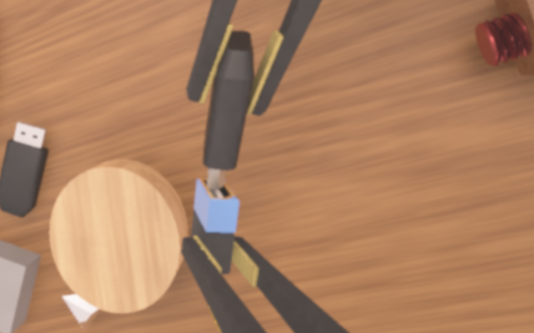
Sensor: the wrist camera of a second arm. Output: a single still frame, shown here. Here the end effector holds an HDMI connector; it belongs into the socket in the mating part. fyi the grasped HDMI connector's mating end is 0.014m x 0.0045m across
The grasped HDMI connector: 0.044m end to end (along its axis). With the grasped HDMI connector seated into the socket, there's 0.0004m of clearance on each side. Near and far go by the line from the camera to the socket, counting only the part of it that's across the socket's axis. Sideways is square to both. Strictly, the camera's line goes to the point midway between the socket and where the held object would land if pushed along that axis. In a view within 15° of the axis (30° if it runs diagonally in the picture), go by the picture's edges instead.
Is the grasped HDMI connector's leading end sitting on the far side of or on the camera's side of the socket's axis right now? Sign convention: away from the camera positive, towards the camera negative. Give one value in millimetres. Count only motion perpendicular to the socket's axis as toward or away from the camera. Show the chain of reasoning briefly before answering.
Tip at (215, 176), socket at (217, 188)
Gap along the axis ≈ 2.2 mm
Pushed straight in, it lands at (214, 182)
Its miss has a component of 5.5 px away from the camera
Scale that way ≈ 1.13 px/mm
Offset = 5.5 / 1.13 = 4.9 mm
=> 4.9
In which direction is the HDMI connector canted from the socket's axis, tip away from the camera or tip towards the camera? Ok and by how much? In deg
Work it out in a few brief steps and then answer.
If it were straight, the HDMI connector would be seen about 71° from end-on
It's seen about 54° from end-on
Its back end leans 71 - 54 = 17° towards the camera, so its tip points away from the camera
=> Away, 17 degrees
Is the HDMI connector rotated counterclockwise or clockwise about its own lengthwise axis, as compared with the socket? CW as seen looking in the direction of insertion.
Clockwise
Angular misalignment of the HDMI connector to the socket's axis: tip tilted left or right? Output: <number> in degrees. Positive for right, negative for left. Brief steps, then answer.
Tip at (215, 176)
30 mm back along its center line: (230, 87)
If it were straight, that would be at (226, 76)
The difference has a component of 5.1 px right
At about 3.85 px/mm, that's 5.1 / 3.85 = 1.3 mm
Its back end leans asin(1.3 / 30) = 2° that way, so its tip points left
=> -2
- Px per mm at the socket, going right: 3.6
